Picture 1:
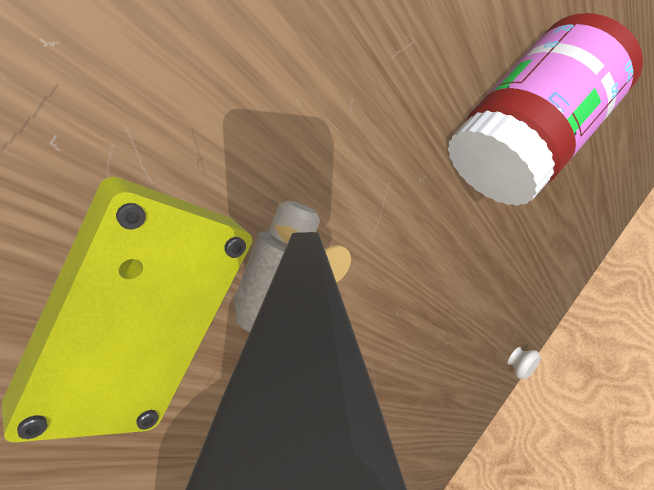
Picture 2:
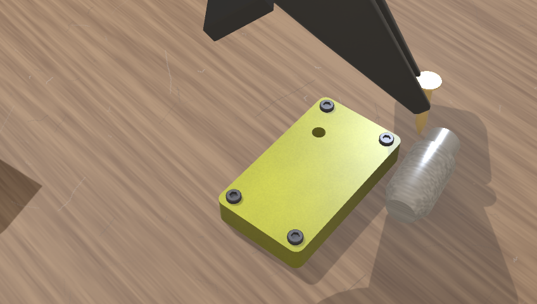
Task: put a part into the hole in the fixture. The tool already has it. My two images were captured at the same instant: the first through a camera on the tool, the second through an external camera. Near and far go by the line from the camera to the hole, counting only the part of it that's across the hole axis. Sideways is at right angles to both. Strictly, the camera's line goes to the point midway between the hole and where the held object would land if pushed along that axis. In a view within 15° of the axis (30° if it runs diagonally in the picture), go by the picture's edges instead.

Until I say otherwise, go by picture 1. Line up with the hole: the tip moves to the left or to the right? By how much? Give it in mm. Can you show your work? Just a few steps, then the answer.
Tip at [275, 225], hole at [131, 269]
Gap along the axis ≈ 1.3 mm
Pushed straight in, it lands at [273, 224]
Its miss has a component of 132.8 px to the right
Scale that way ≈ 3.49 px/mm
Offset = 132.8 / 3.49 = 38.1 mm
Answer: left, 38.1 mm

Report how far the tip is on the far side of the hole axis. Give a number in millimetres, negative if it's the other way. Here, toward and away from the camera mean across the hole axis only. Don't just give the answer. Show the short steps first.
Picture 1: tip at [275, 225], hole at [131, 269]
Picture 2: tip at [418, 134], hole at [318, 132]
Let g be the gap along the axis, d the offset away from picture 1's camera, and s the offset to the right in picture 1
s ≈ 38.0 mm
In picture 1 it looks 7.8 mm out along the axis: 0.53 g + 0.81 d - 0.26 s = 7.8
In picture 2 it looks 1.2 mm out along the axis: 0.66 g - 0.66 d + 0.37 s = 1.2
Solving: g = 1.4 mm, d = 20.9 mm
Answer: 20.9

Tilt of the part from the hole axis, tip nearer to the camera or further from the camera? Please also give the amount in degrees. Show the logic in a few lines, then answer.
If it were straight, the part would be seen about 40° from end-on
It's seen about 37° from end-on
Its back end leans 40 - 37 = 3° nearer to the camera, so its tip points further from the camera
Answer: further, 3 degrees
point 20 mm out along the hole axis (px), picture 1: [154, 309]
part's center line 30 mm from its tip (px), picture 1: [331, 263]
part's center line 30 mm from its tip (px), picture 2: [427, 82]
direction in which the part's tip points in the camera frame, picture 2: [0.02, 0.68, 0.73]
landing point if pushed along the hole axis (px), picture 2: [418, 136]

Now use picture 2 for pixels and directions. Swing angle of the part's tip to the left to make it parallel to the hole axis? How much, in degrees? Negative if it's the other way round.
1
